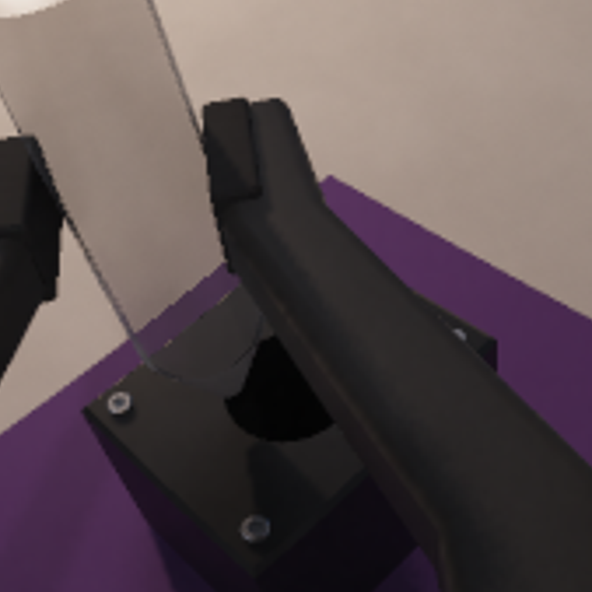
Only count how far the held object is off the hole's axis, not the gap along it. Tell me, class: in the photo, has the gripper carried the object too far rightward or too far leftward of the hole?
It has carried it too far leftward.
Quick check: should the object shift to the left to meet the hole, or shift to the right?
It should shift to the right.
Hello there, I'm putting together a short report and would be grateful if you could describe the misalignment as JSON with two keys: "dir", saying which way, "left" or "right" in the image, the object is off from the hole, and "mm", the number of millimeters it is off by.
{"dir": "left", "mm": 10}
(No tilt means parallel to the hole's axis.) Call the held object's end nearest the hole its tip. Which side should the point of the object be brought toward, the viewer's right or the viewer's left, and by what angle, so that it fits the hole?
The viewer's left, 3°
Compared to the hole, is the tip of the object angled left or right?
Right.
